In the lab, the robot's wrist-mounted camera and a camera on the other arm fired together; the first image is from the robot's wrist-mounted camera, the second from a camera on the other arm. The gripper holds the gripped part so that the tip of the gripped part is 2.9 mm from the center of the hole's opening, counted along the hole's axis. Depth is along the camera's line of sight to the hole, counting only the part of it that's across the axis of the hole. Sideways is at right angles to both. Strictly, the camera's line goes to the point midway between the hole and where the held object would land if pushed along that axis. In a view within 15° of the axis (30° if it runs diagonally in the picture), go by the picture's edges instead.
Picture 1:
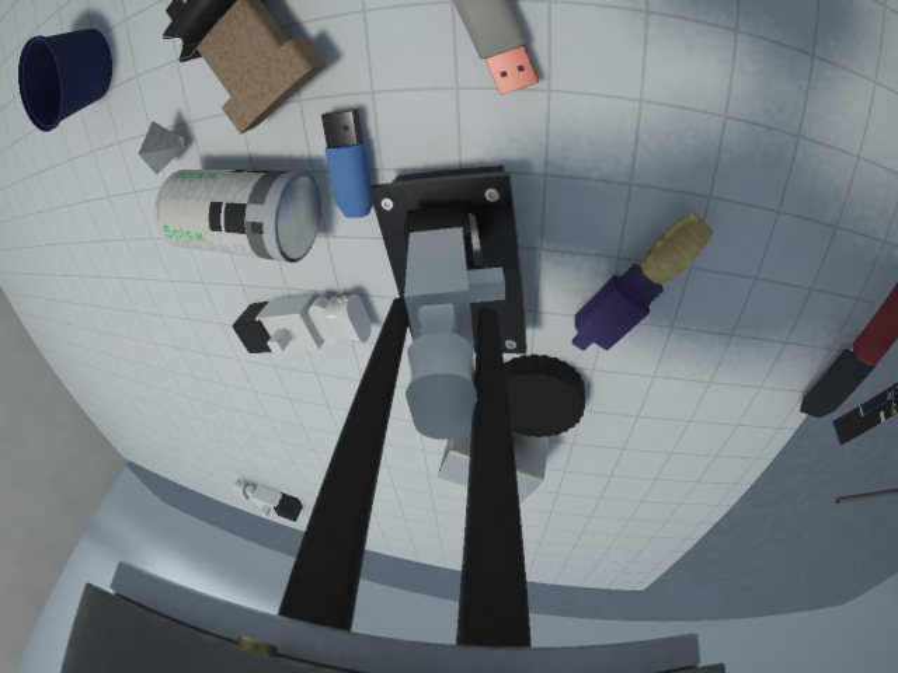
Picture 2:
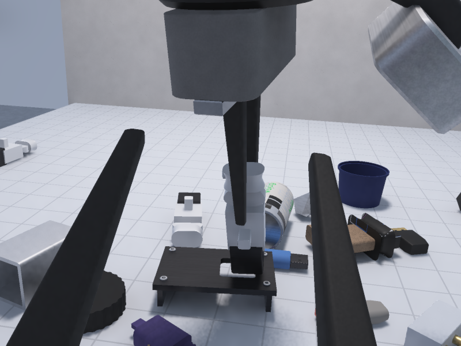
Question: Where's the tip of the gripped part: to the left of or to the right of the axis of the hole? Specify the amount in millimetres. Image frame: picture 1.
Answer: left, 4.1 mm
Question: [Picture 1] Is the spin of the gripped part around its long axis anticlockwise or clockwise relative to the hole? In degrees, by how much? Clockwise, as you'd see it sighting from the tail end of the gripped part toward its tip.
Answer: clockwise, 4.8°
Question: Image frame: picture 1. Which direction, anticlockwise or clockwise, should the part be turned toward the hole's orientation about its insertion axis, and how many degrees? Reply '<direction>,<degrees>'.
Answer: anticlockwise,4.8
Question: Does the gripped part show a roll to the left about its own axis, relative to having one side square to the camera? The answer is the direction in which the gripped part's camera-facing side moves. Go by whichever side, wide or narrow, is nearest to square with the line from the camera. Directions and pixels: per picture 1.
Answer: yes
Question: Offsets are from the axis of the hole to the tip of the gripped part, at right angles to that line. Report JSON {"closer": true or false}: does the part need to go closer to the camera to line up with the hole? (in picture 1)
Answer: {"closer": false}
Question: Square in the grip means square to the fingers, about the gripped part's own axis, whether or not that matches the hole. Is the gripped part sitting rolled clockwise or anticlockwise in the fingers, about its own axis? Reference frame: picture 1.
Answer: anticlockwise
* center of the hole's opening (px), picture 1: [447, 244]
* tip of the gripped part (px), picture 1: [439, 231]
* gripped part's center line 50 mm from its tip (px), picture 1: [442, 346]
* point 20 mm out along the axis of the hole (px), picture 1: [431, 277]
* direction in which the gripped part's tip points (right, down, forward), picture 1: [-0.03, -0.70, 0.71]
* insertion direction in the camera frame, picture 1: [0.22, -0.65, 0.73]
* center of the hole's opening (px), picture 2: [237, 267]
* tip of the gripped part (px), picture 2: [248, 263]
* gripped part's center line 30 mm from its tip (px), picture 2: [246, 224]
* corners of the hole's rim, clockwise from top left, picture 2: [220, 257], [254, 259], [255, 278], [219, 276]
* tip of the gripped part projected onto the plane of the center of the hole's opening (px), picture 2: [247, 267]
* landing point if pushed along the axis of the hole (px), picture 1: [441, 227]
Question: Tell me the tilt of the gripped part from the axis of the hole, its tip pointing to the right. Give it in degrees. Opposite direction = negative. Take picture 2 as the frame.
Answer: 4.9
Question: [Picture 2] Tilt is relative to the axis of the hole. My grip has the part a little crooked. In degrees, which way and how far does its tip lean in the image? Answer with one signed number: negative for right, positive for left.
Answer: -4.9°
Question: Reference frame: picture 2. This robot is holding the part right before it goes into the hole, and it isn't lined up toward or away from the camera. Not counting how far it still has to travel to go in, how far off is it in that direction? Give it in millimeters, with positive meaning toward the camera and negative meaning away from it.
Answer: -0.9 mm
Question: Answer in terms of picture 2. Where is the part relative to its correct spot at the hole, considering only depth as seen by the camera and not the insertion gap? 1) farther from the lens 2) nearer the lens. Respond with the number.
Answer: 1
